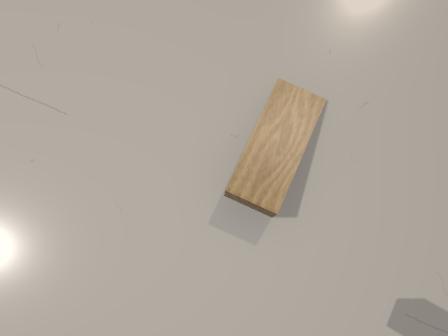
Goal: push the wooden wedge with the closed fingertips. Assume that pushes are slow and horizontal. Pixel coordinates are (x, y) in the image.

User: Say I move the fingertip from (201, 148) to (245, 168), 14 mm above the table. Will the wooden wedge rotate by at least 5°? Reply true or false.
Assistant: true

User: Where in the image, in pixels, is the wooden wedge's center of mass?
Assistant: (269, 160)

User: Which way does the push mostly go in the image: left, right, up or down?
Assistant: right
